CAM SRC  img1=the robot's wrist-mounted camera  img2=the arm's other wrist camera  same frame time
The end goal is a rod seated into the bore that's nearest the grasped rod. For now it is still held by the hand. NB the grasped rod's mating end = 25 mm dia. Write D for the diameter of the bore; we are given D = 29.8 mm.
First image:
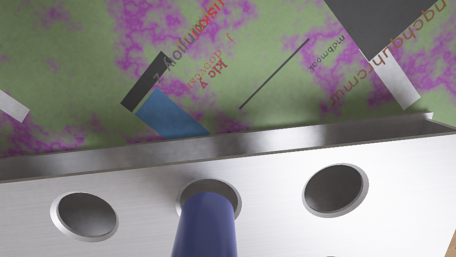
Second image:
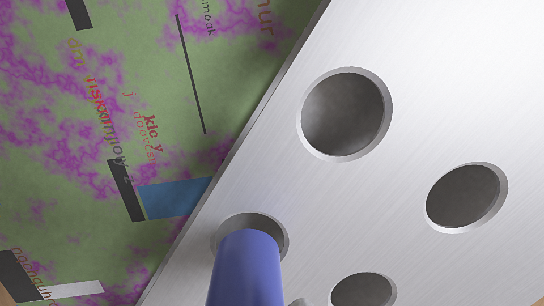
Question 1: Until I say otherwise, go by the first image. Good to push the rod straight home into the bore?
Yes. It's lined up and straight, so guide it straight in.
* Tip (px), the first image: (207, 213)
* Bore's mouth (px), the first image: (208, 205)
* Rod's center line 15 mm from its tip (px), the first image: (205, 240)
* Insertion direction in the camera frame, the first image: [-0.03, -0.36, 0.93]
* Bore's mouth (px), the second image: (249, 244)
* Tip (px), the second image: (248, 254)
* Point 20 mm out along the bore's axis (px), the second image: (247, 284)
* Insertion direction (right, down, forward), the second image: [-0.03, -0.36, 0.93]
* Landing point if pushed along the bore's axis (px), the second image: (249, 244)
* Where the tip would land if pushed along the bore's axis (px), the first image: (208, 205)
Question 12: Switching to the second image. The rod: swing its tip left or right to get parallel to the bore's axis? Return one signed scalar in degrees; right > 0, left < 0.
0
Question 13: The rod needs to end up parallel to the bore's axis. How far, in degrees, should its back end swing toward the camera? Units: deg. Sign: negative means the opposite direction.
0
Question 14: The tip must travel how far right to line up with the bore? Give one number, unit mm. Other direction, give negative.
0
